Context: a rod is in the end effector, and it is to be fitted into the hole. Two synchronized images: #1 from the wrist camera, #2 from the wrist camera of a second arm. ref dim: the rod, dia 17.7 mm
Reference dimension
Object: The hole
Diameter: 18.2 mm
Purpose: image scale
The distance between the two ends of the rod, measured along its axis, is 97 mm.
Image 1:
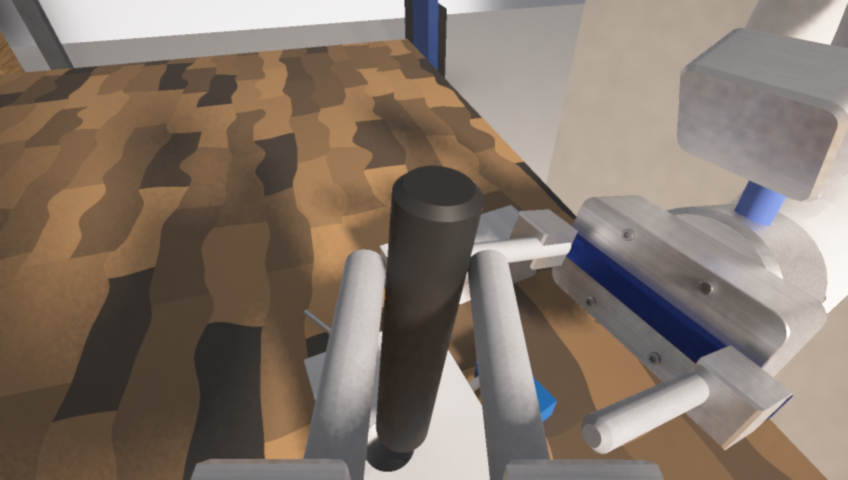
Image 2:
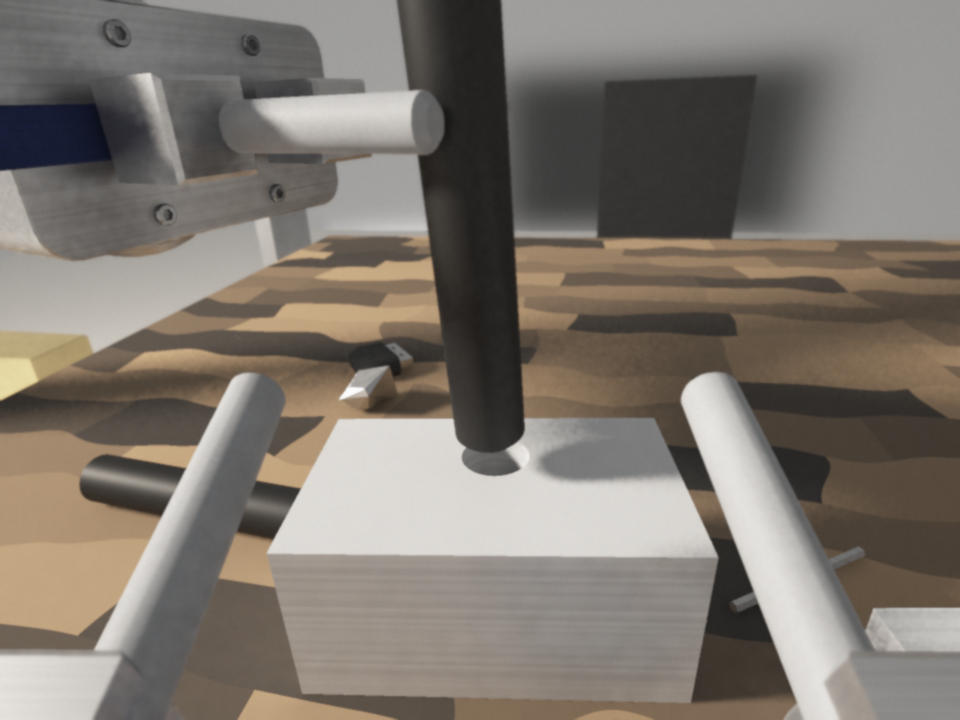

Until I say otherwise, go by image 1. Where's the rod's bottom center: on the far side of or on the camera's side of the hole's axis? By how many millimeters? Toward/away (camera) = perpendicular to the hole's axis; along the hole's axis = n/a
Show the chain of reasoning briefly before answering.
Image 1: bottom at (401, 427), hole at (389, 444)
Image 2: bottom at (490, 435), hole at (495, 455)
Let g be the gap along the axis, d the offset away from image 1's camera, and s the offset to the right in image 1
s ≈ 4.8 mm
In image 1 it looks 4.1 mm out along the axis: 0.41 g + 0.91 d - 0.03 s = 4.1
In image 2 it looks 5.1 mm out along the axis: 0.82 g - 0.18 d - 0.54 s = 5.1
Solving: g = 9.5 mm, d = 0.4 mm
So: far side, 0.4 mm
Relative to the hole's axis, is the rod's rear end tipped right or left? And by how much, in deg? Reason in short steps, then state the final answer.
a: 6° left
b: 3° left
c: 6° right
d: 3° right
Bottom at (401, 427)
50 mm back along its center line: (416, 336)
If it were straight, that would be at (394, 336)
The difference has a component of 21.5 px right
At about 3.88 px/mm, that's 21.5 / 3.88 = 5.5 mm
Its rear end leans asin(5.5 / 50) = 6° that way, so its bottom points left
So: c
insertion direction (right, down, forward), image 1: [0.00, 0.76, 0.65]
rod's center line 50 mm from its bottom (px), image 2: (472, 245)
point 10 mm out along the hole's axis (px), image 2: (494, 423)
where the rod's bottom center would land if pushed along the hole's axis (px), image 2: (491, 466)
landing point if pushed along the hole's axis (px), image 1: (402, 440)
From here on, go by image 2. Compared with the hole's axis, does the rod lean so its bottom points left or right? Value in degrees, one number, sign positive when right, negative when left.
+3
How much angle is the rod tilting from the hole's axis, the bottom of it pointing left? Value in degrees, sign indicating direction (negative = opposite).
-3
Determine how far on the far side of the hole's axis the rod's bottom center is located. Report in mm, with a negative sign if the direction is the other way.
-4.7
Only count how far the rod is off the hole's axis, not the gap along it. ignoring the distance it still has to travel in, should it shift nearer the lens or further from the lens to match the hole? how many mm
further from the lens, 4.7 mm
